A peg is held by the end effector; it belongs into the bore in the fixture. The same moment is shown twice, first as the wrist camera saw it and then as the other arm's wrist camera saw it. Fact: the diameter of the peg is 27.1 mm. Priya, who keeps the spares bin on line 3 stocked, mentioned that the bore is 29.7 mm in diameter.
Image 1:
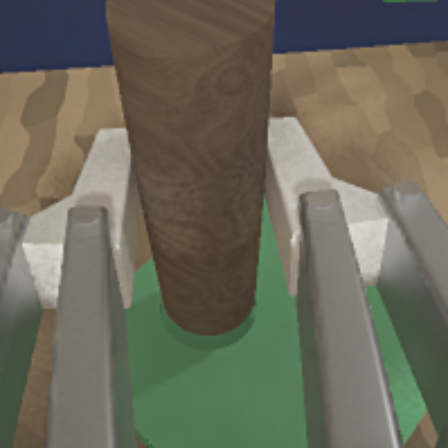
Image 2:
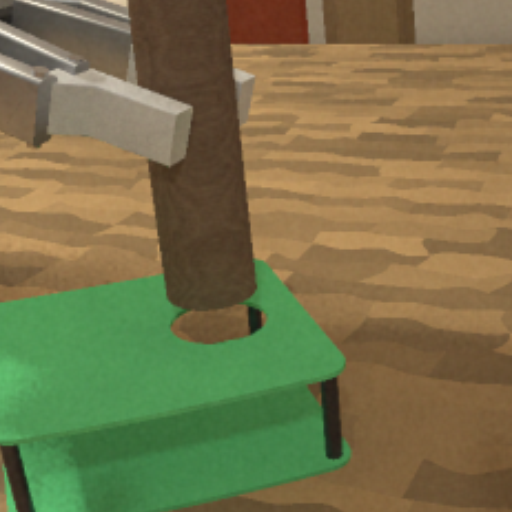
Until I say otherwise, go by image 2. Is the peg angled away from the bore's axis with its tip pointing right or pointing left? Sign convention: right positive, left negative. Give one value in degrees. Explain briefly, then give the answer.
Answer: Tip at (211, 290)
50 mm back along its center line: (191, 130)
If it were straight, that would be at (192, 130)
The difference has a component of 0.8 px left
At about 3.54 px/mm, that's 0.8 / 3.54 = 0.2 mm
Its upper end leans asin(0.2 / 50) = 0° that way
Answer: 0

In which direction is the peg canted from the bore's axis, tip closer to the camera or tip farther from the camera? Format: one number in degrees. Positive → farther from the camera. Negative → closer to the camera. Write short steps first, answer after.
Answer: If it were straight, the peg would be seen about 65° from end-on
It's seen about 65° from end-on
Its upper end leans 65 - 65 = 0°
Answer: 0
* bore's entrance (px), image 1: (208, 306)
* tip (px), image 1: (209, 294)
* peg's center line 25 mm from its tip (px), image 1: (205, 251)
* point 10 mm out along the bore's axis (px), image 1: (207, 292)
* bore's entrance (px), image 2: (218, 320)
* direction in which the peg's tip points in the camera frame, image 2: [0.10, 0.97, 0.21]
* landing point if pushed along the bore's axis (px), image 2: (215, 321)
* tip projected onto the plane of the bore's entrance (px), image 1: (210, 309)
